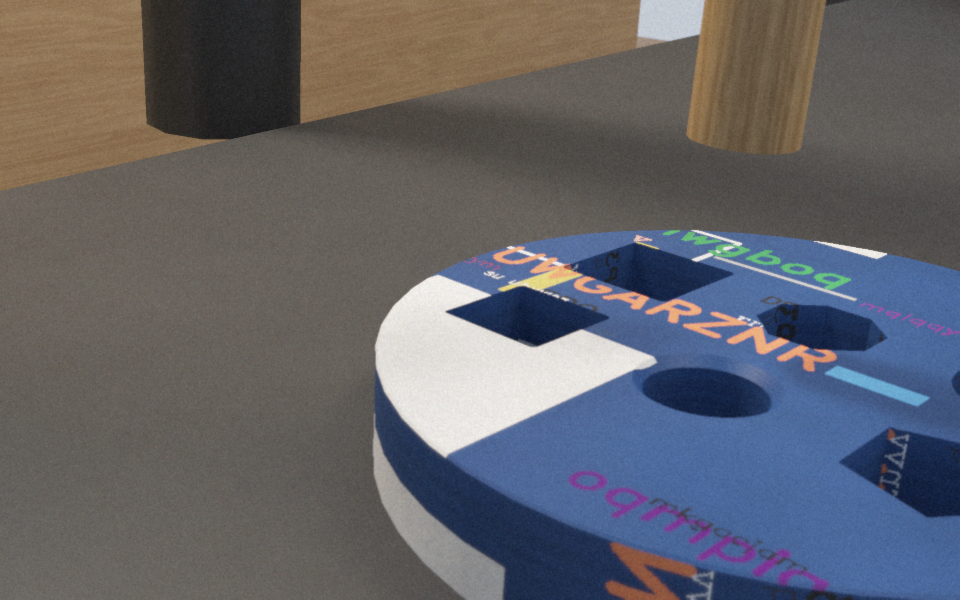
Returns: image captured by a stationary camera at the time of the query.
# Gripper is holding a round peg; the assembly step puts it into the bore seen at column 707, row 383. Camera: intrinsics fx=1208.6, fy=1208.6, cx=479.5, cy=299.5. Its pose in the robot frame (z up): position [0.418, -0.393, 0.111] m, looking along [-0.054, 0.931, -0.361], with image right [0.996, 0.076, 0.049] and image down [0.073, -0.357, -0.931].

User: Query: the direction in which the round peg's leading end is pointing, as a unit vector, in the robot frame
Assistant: [-0.02, -0.01, -1.00]

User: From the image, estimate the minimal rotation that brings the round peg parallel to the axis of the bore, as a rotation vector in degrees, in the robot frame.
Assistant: [0, -1, 0]

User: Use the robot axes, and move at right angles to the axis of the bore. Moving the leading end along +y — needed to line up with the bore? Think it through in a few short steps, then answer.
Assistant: Move right ≈ -0.7 mm, along [0.99, -0.15, 0.00]
Move farther from the camera ≈ -21.8 mm, along [0.15, 0.99, 0.00]
y: -0.7 × -0.15 + -21.8 × 0.99 = -21.5 mm
=> no

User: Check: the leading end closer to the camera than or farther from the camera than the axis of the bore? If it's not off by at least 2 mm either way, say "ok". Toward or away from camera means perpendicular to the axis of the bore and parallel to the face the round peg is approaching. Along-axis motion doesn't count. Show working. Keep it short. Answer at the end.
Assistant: Leading end at (743, 140), bore at (707, 383)
Gap along the axis ≈ 38.9 mm
Pushed straight in, it lands at (717, 338)
Its miss has a component of 46.2 px farther from the camera
Scale that way ≈ 2.12 px/mm
Offset = 46.2 / 2.12 = 21.8 mm
=> farther

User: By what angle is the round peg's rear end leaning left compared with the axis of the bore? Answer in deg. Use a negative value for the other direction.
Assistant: -1

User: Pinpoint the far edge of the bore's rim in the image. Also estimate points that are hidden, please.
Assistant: (710, 358)

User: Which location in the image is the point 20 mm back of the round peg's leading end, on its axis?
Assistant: (760, 27)

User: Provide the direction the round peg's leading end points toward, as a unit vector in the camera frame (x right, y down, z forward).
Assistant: [-0.07, 0.93, 0.36]

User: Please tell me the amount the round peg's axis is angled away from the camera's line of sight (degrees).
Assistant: 78°

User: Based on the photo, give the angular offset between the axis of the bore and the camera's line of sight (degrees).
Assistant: 66°
